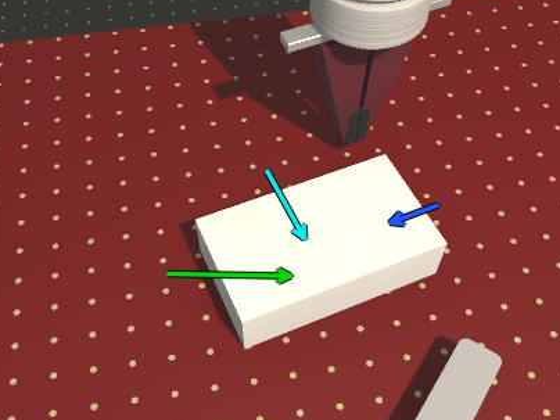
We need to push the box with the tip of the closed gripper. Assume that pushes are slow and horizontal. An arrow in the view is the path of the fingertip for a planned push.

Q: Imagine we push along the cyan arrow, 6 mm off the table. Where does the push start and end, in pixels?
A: From (267, 171) to (304, 238)

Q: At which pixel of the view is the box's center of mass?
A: (318, 247)

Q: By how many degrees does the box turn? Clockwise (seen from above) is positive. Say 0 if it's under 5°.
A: 0
